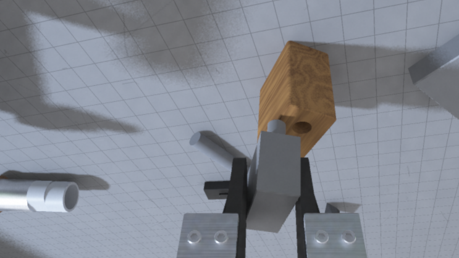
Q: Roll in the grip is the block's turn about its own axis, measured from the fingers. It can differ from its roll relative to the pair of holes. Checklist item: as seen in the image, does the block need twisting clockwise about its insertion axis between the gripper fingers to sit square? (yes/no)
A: No
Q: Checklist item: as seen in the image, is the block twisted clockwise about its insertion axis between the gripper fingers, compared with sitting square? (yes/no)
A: Yes
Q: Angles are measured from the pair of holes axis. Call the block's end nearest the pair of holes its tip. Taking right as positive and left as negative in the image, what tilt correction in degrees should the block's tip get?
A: -2°
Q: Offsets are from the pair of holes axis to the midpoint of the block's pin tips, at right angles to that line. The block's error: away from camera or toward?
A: Toward the camera.
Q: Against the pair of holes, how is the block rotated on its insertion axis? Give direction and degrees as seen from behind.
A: Anticlockwise 11°
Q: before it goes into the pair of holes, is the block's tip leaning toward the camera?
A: yes
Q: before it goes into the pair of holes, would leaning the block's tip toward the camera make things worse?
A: yes
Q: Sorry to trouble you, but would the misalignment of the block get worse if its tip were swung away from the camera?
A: No
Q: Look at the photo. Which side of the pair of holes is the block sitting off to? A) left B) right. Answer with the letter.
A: A
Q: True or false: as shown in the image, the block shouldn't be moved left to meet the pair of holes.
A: True
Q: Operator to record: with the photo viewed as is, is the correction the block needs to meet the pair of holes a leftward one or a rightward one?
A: Rightward
